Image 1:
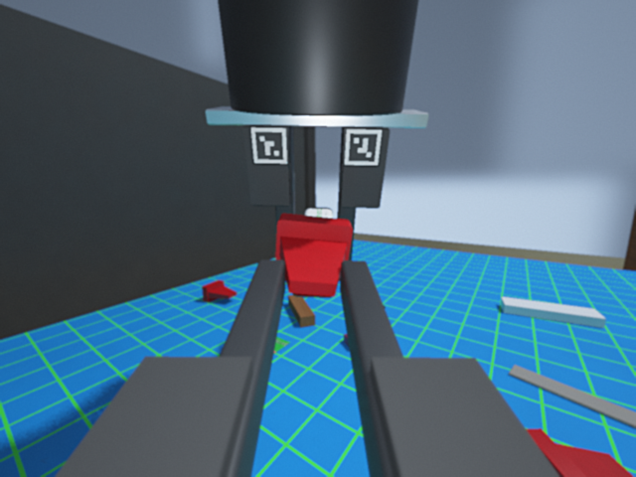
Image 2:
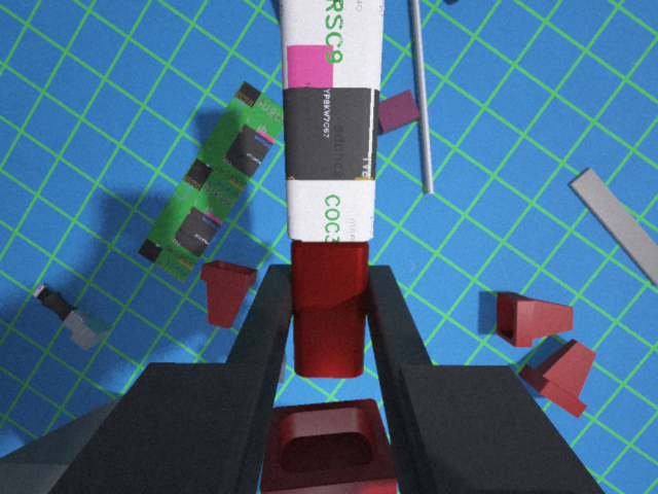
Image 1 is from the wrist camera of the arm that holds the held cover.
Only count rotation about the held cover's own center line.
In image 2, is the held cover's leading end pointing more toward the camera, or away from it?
toward

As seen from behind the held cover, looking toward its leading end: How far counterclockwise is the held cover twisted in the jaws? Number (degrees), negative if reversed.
-5

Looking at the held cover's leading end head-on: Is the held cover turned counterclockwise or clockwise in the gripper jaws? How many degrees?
5° counterclockwise
